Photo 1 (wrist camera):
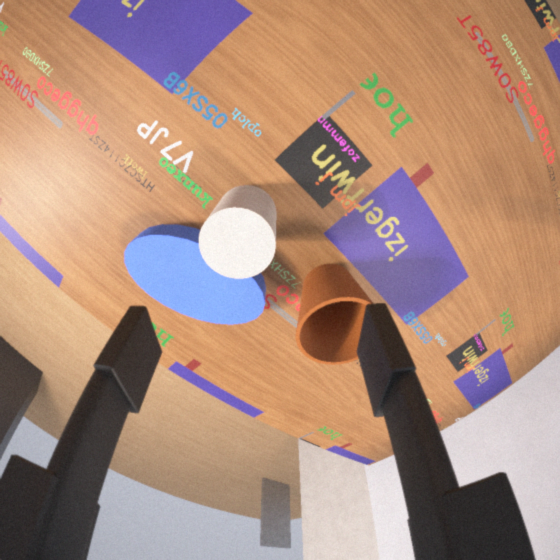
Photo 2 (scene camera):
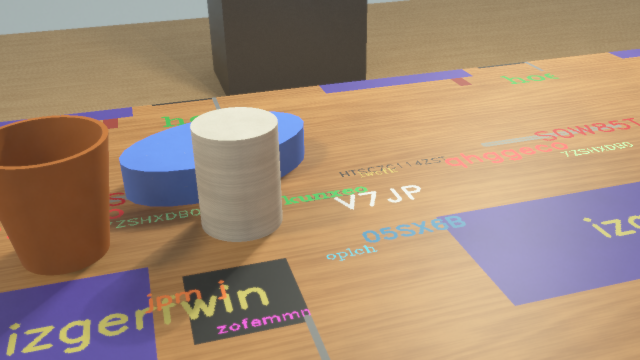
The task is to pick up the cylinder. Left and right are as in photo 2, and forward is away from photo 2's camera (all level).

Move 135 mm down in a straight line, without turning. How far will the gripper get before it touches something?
About 112 mm
